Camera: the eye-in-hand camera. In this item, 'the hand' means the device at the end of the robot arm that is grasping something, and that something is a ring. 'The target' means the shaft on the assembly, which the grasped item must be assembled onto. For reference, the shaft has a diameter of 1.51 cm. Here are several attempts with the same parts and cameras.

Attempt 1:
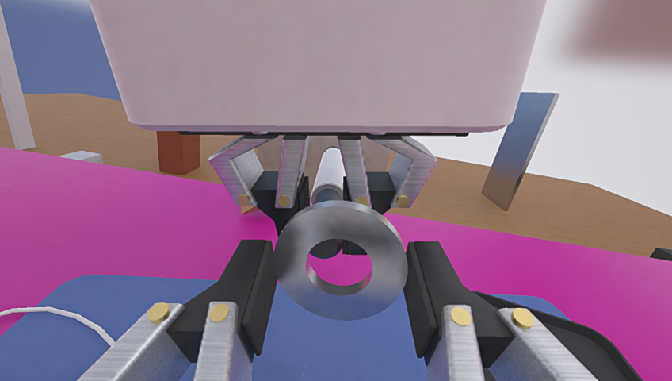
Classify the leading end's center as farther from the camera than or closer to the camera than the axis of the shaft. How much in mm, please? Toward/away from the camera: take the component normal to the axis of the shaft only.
0.0 mm

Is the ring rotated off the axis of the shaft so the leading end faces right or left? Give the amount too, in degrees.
6 degrees right
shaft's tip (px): (323, 245)
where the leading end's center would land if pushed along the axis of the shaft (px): (340, 246)

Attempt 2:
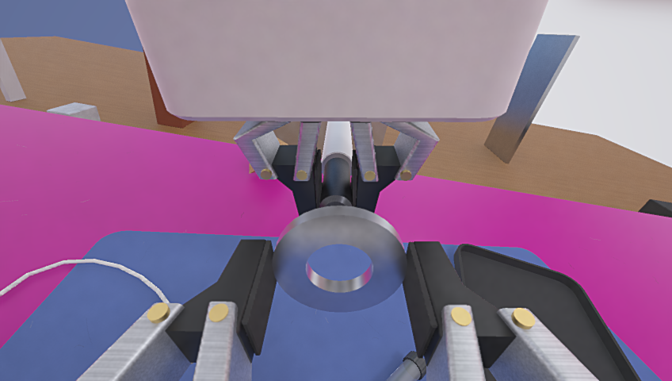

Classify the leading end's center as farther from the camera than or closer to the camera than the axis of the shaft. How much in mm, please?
0.2 mm farther

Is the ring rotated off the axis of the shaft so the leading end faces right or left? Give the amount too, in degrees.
0 degrees
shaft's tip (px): (335, 212)
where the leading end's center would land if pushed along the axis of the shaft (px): (340, 212)

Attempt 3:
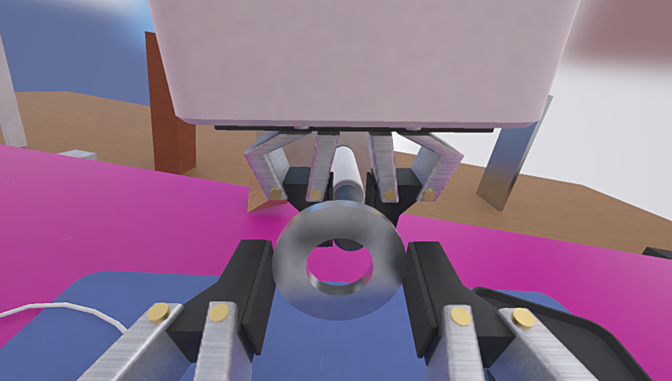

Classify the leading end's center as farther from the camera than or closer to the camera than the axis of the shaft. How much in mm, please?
0.9 mm farther

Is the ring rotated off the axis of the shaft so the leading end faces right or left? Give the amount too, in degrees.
2 degrees left
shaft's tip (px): (351, 237)
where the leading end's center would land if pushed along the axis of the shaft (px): (338, 240)

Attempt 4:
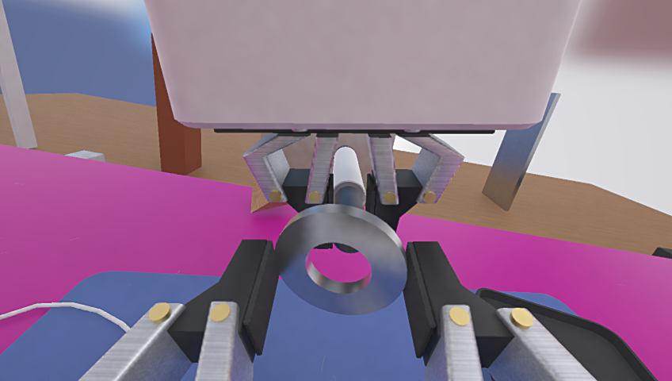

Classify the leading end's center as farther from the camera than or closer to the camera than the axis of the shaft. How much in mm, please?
0.3 mm farther

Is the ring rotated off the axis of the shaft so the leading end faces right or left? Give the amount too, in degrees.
11 degrees right
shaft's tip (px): (351, 239)
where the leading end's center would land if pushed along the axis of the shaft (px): (340, 240)

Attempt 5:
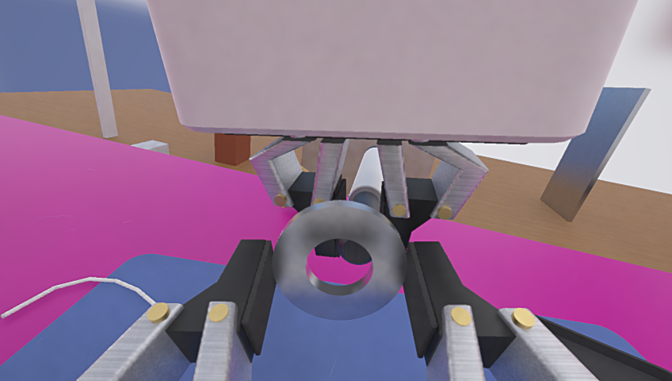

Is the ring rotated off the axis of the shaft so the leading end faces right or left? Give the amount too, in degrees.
9 degrees left
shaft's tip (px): (356, 251)
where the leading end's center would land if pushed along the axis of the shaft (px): (342, 248)

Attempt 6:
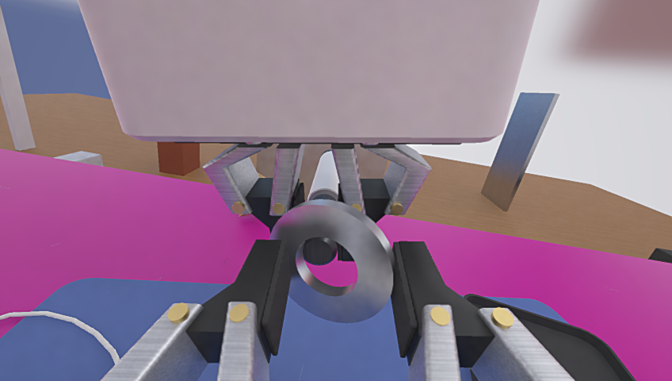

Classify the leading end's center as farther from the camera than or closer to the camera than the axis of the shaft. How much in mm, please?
3.0 mm closer

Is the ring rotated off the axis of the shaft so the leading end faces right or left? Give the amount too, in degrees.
20 degrees right
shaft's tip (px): (317, 252)
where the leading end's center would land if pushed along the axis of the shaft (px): (332, 247)

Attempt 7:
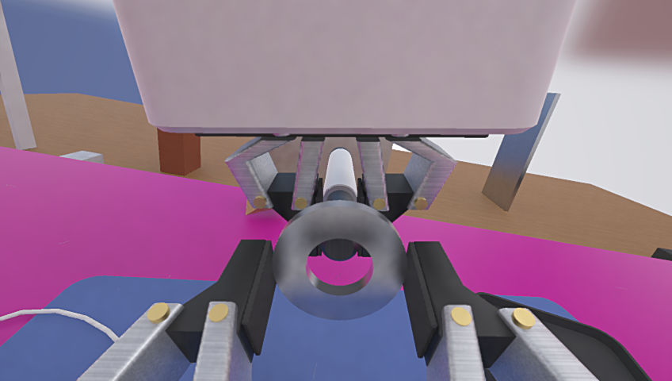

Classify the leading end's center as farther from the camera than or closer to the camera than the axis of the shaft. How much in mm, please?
0.0 mm

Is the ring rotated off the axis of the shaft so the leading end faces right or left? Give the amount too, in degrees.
0 degrees
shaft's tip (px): (339, 247)
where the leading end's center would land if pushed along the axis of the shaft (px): (339, 247)

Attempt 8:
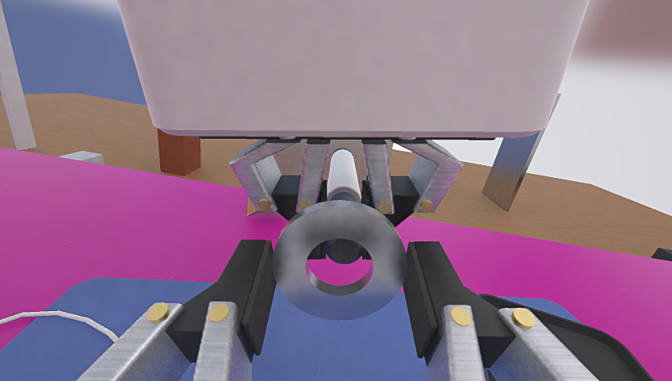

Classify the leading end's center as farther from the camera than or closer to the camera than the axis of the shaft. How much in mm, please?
0.7 mm closer

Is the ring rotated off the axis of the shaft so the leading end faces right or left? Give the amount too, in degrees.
0 degrees
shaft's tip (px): (344, 250)
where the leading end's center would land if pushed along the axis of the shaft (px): (339, 249)
